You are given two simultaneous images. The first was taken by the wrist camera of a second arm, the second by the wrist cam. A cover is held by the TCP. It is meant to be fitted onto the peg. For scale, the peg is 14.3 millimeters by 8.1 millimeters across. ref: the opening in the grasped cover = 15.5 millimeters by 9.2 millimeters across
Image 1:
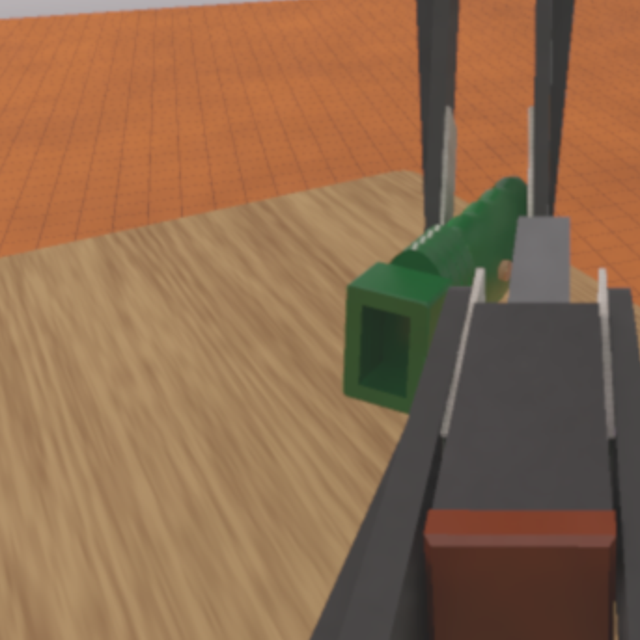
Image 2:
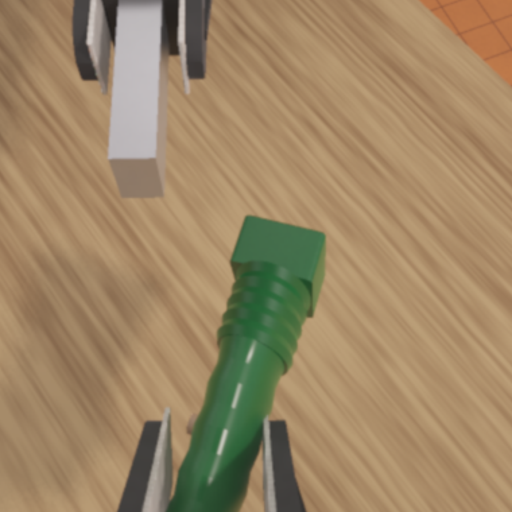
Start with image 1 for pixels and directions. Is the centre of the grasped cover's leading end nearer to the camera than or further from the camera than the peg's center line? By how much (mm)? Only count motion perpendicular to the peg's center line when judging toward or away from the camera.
further, 25.4 mm
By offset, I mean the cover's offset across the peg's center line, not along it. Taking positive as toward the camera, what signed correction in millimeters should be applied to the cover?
+25.4 mm
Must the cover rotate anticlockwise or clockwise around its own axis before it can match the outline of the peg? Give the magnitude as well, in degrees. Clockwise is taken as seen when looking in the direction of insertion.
clockwise, 5.5 degrees
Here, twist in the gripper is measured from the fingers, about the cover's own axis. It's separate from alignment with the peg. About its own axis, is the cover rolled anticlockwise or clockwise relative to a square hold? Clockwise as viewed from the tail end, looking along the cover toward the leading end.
anticlockwise
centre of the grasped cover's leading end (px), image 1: (384, 351)
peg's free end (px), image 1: (544, 258)
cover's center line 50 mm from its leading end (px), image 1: (495, 243)
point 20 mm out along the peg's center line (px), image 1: (547, 210)
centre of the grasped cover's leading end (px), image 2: (287, 246)
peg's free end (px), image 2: (137, 179)
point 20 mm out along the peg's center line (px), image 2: (132, 283)
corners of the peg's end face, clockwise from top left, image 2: (108, 158), (155, 157), (164, 197), (121, 198)
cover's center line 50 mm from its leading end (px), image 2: (209, 495)
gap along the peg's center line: 4.8 mm
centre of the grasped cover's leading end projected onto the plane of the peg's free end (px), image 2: (286, 224)
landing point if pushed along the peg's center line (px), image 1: (378, 366)
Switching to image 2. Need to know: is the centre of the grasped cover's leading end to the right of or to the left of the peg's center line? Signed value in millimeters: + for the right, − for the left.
+28.3
